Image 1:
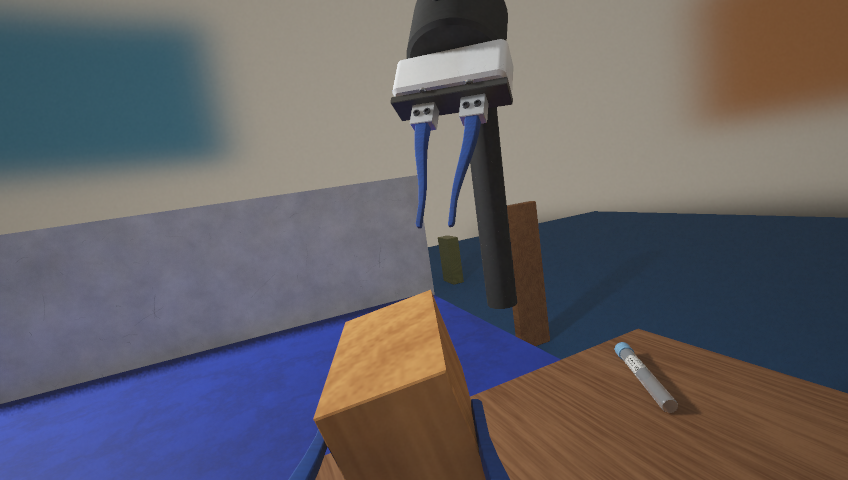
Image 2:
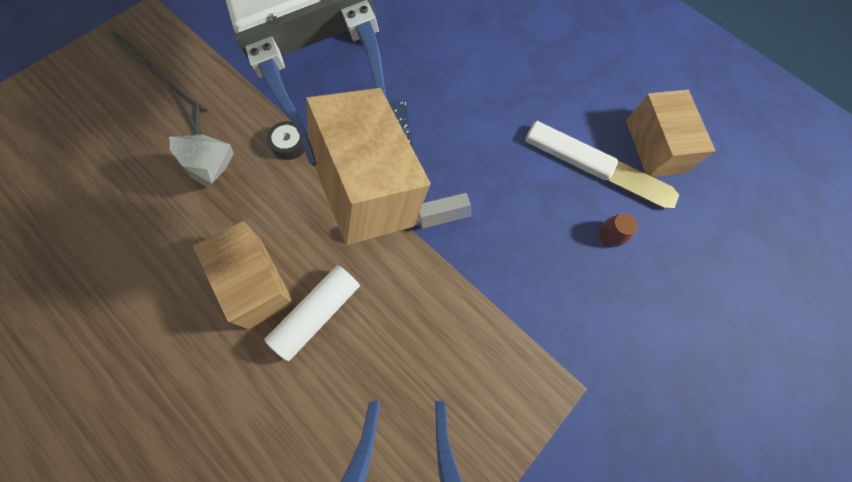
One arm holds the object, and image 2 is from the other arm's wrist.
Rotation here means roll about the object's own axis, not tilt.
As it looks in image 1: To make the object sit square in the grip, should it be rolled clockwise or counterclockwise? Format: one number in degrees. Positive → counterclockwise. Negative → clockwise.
-21
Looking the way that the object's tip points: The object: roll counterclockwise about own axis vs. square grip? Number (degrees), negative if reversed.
21
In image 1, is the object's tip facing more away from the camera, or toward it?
away
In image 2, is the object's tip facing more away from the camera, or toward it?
toward
